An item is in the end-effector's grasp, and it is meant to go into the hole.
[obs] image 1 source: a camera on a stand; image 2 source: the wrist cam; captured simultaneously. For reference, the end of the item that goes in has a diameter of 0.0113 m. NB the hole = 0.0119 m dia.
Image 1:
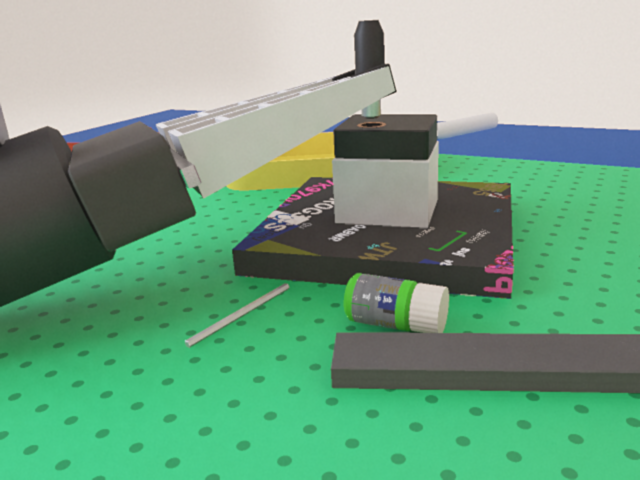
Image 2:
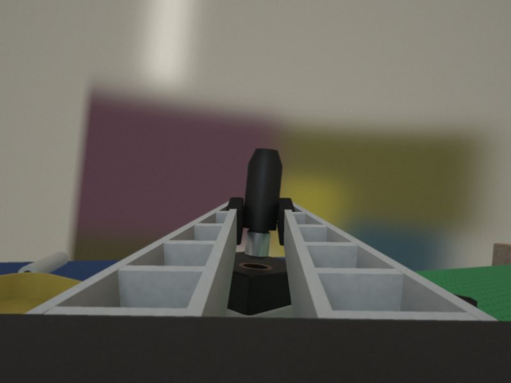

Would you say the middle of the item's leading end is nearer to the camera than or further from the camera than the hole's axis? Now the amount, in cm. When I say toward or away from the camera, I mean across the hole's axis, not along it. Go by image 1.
further, 0.01 cm

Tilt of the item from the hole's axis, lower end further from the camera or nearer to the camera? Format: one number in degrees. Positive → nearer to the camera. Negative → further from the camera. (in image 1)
0

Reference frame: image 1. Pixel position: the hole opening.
(371, 124)

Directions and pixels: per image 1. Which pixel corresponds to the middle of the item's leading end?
(371, 117)

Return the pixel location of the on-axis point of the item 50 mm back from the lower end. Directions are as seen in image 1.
(368, 23)

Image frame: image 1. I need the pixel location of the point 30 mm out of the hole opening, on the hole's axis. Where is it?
(370, 69)

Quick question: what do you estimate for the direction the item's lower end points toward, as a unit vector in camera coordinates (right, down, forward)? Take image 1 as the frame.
[0.06, 0.93, 0.37]

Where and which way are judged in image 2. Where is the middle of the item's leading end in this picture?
(256, 257)

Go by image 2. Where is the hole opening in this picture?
(255, 266)

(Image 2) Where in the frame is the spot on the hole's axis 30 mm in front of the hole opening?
(262, 203)

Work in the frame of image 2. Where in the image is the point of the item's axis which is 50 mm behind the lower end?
(266, 153)

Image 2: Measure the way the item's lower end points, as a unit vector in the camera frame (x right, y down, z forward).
[-0.10, 0.99, -0.01]

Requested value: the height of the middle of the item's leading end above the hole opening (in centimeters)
0.40 cm

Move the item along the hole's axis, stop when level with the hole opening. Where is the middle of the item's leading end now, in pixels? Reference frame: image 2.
(255, 266)

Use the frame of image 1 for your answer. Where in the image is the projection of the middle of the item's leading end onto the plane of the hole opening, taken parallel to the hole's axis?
(371, 124)
